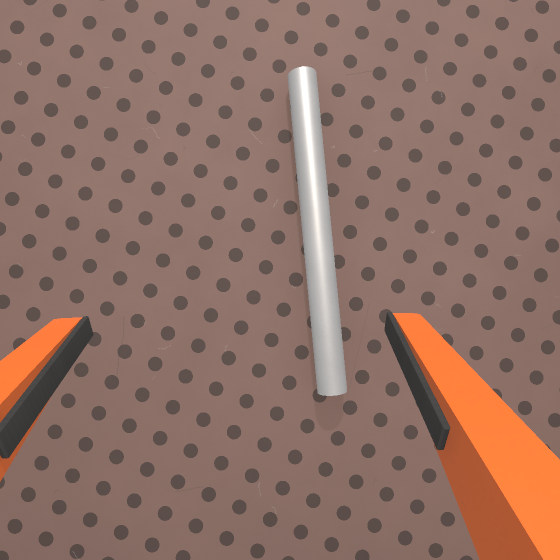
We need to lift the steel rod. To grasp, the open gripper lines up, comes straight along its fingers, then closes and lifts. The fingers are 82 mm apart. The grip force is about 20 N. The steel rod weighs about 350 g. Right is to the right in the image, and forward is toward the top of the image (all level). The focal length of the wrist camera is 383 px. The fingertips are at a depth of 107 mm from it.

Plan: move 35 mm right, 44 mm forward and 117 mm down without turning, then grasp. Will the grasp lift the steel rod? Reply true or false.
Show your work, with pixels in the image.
Open fingertips: (247, 233) and (386, 231)
Their height above the table: 11 mm
Way in: clear.
The fingers overlap it by 10 mm from their tips.
Width at the pads: 16 mm
Once gripped, the pads press on it about 10° from head-on.
Weight: about 350 g
Center of mass: (316, 231)
The pads can hold that.
Answer: true

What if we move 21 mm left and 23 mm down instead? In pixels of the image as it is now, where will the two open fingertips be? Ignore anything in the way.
(59, 319) and (303, 316)

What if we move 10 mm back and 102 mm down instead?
(181, 327) and (331, 325)
